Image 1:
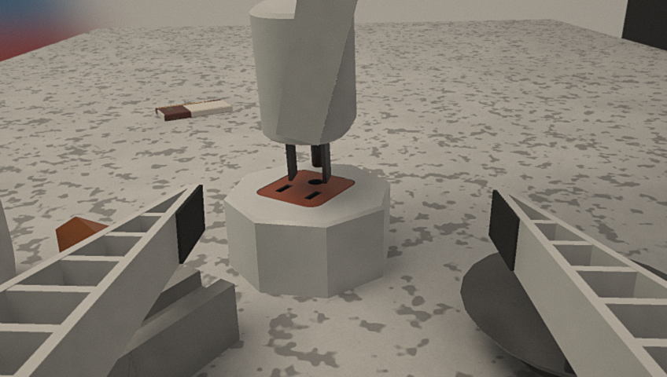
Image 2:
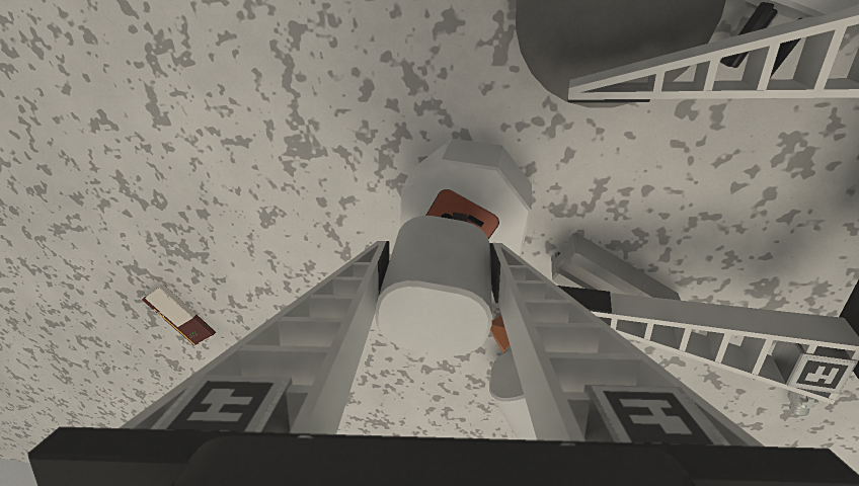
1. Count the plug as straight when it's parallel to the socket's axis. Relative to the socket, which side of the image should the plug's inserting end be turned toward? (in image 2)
Right
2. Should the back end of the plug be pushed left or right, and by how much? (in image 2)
Left, 6°
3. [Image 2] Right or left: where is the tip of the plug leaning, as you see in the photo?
left
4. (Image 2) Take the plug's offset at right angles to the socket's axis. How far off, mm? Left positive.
5 mm
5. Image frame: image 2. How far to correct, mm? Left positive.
-5 mm
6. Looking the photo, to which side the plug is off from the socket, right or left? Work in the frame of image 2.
Left
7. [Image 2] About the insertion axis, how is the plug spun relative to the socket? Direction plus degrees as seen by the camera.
CCW 19°
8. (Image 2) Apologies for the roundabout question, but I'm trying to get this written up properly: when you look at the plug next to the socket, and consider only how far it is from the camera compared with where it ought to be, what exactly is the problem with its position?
It's too close to the camera
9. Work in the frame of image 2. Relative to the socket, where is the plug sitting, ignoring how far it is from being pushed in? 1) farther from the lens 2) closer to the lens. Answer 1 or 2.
2
